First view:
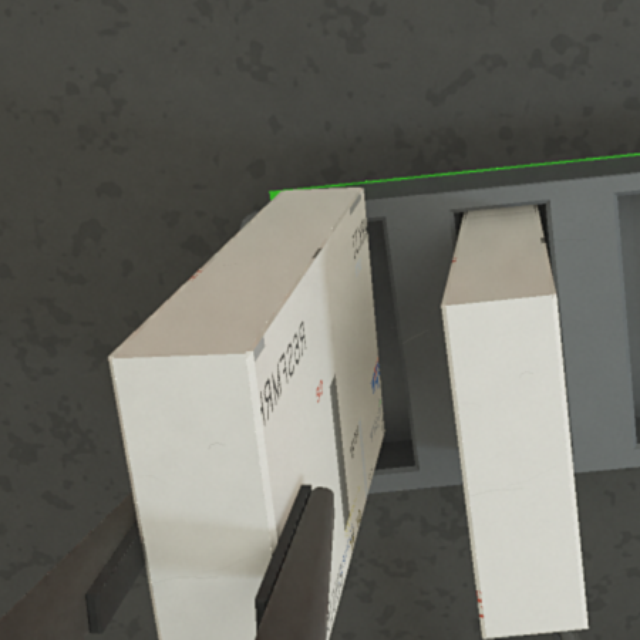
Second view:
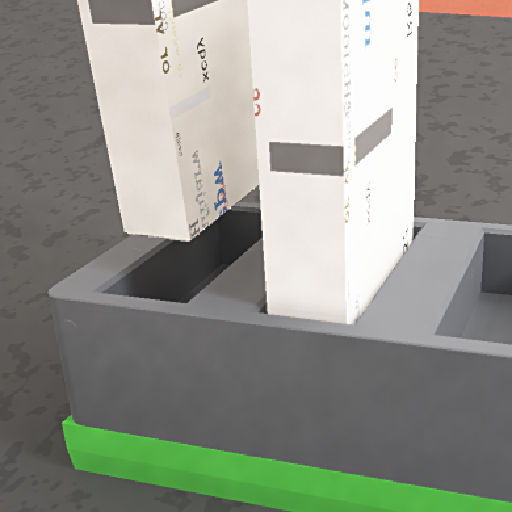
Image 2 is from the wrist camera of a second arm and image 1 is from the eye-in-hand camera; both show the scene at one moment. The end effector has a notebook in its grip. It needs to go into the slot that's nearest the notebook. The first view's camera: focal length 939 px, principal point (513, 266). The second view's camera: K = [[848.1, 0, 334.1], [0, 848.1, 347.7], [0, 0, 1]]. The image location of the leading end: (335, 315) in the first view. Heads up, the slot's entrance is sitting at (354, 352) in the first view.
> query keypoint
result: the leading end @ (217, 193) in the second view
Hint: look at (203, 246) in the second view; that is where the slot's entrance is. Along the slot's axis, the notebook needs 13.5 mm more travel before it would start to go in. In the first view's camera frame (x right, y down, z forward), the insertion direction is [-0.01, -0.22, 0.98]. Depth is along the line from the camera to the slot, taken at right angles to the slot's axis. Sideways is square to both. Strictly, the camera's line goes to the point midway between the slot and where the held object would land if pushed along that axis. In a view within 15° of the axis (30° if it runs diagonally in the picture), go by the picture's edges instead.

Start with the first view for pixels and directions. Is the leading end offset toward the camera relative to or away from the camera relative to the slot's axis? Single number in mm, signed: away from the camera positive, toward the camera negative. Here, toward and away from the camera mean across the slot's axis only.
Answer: -13

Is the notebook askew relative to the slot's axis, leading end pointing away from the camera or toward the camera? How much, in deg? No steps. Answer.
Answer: 4 degrees toward

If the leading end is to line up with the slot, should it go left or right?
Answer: right

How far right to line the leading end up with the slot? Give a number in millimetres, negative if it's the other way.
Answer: 11

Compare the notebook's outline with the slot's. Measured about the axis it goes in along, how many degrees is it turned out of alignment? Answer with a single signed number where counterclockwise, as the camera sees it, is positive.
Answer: -4 degrees

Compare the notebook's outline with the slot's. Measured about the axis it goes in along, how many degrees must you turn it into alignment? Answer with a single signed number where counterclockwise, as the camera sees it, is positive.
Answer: +4 degrees

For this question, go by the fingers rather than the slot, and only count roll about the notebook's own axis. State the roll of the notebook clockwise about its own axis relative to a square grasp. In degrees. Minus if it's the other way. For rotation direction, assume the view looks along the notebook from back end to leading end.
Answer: -4
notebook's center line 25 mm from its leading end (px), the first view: (319, 346)
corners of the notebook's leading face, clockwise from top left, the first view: (285, 192), (360, 189), (381, 428), (312, 431)
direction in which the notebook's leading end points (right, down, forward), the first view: [-0.01, -0.30, 0.96]
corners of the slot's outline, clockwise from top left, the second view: (98, 290), (217, 205), (287, 211), (184, 301)
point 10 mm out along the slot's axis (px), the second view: (200, 218)
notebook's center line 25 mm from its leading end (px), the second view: (207, 122)
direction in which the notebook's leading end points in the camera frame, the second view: [0.06, 0.85, 0.53]
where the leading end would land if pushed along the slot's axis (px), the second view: (220, 230)
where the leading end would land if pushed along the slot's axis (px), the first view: (343, 303)

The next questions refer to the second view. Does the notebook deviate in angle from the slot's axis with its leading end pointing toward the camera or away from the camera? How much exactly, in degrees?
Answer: 4 degrees away

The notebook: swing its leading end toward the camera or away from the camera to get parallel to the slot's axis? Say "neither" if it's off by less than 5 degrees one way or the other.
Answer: neither
